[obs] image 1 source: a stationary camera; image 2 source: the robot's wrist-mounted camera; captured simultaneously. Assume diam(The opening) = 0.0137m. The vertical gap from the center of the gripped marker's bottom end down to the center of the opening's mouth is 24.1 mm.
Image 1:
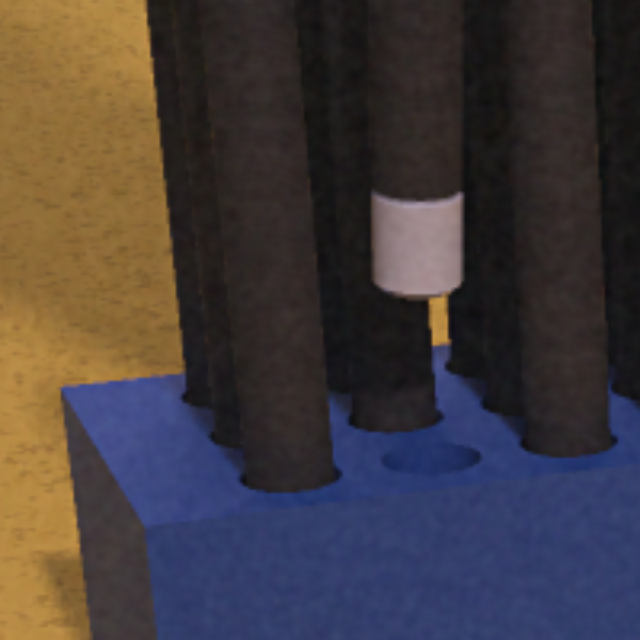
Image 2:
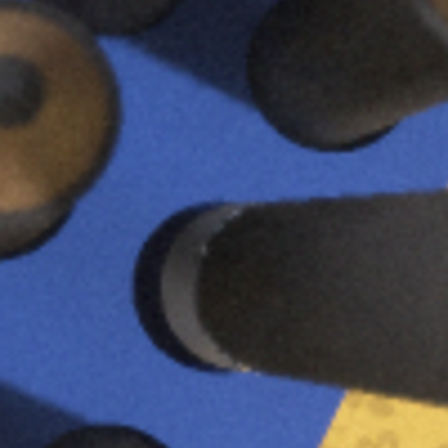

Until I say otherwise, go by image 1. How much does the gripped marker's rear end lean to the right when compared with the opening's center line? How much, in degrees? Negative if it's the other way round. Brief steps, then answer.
Leading end at (417, 285)
30 mm back along its center line: (415, 64)
If it were straight, that would be at (400, 59)
The difference has a component of 14.1 px to the right
At about 7.83 px/mm, that's 14.1 / 7.83 = 1.8 mm
Its rear end leans asin(1.8 / 30) = 3° that way, so its leading end points to the left
=> 3
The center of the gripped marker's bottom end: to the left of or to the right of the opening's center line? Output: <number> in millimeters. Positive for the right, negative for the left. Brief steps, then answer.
Leading end at (417, 285), opening at (431, 458)
Gap along the axis ≈ 24.1 mm
Pushed straight in, it lands at (429, 458)
Its miss has a component of 2.1 px to the left
Scale that way ≈ 7.38 px/mm
Offset = 2.1 / 7.38 = 0.3 mm
=> -0.3
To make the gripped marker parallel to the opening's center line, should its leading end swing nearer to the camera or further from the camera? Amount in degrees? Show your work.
If it were straight, the gripped marker would be seen about 75° from end-on
It's seen about 69° from end-on
Its rear end leans 75 - 69 = 6° nearer to the camera, so its leading end points further from the camera
=> 6 degrees nearer
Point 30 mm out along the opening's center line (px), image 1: (416, 243)
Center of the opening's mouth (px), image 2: (220, 286)
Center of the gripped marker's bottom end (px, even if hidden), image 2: (242, 286)
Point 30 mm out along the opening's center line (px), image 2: (256, 285)
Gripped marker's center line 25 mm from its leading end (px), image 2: (321, 290)
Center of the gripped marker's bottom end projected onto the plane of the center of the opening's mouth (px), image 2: (215, 287)
